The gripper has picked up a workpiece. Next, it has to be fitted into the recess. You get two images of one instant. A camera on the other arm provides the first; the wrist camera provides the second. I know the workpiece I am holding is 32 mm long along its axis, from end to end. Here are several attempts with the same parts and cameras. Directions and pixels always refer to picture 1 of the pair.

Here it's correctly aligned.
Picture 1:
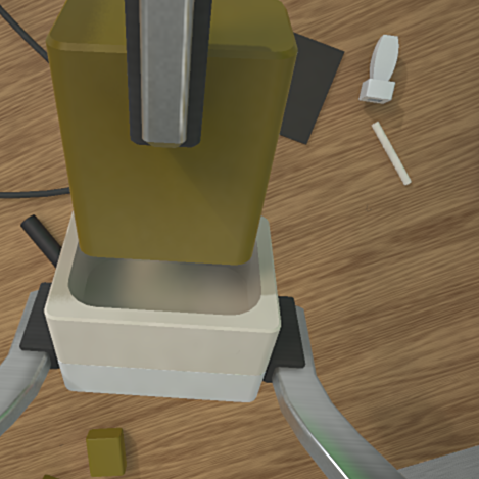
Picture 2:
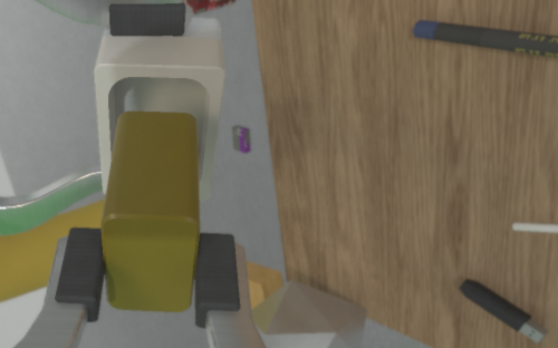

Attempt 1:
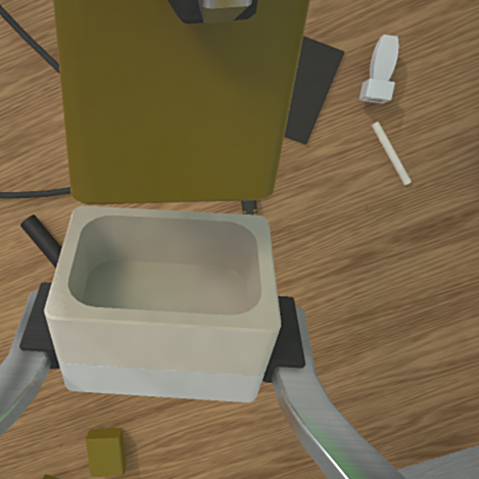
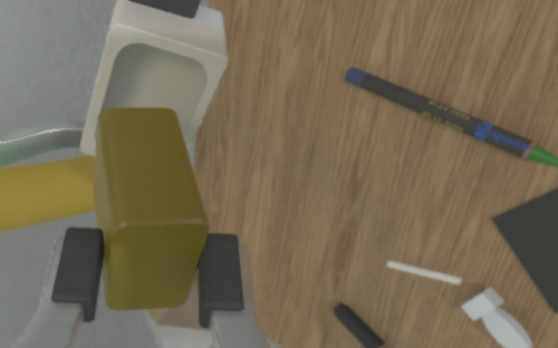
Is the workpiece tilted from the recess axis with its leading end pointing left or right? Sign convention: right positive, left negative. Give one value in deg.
-1

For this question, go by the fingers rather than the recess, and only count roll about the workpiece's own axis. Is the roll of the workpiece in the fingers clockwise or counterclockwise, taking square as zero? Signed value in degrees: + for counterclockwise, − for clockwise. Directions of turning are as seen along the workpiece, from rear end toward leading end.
-6

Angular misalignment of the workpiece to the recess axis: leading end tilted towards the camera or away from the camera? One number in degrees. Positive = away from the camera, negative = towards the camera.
-12

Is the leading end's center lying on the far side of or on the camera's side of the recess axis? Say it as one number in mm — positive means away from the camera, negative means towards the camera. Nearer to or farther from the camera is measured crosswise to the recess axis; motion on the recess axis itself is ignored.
-2

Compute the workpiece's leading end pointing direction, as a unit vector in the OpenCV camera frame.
[-0.03, 0.79, 0.61]

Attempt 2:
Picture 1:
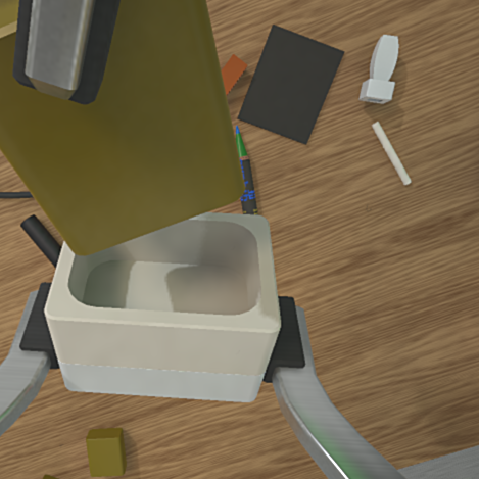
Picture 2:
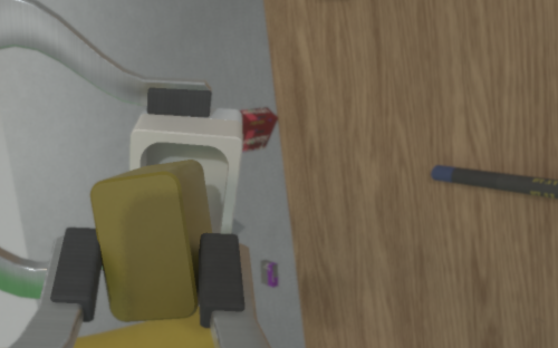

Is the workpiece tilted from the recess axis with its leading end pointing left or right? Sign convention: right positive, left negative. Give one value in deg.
+17

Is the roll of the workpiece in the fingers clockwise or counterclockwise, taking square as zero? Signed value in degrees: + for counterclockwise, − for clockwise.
+11

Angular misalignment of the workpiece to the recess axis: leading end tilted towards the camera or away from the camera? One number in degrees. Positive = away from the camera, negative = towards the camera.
+5

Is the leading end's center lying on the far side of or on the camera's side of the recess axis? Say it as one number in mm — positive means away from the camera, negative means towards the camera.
0

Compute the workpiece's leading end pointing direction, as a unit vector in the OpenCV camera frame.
[0.28, 0.56, 0.78]
